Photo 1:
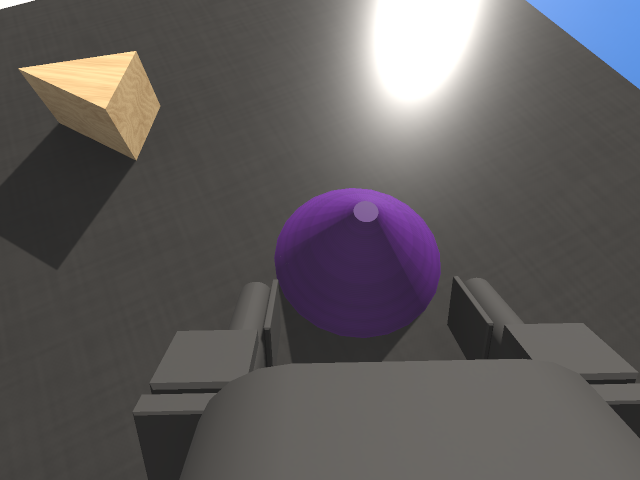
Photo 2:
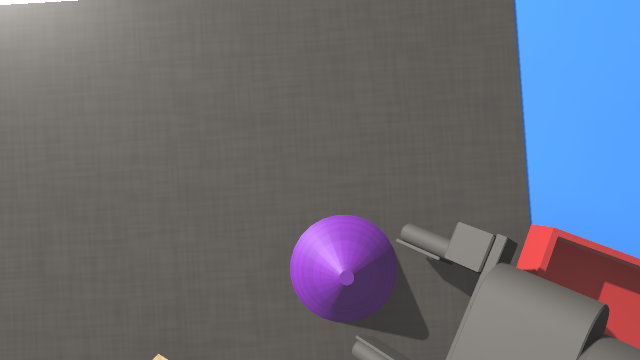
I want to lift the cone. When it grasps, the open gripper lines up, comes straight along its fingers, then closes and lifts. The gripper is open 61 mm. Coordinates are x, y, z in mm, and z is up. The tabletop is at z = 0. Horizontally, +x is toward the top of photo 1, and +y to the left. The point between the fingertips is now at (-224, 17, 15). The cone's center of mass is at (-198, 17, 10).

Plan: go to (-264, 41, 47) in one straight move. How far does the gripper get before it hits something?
All the way
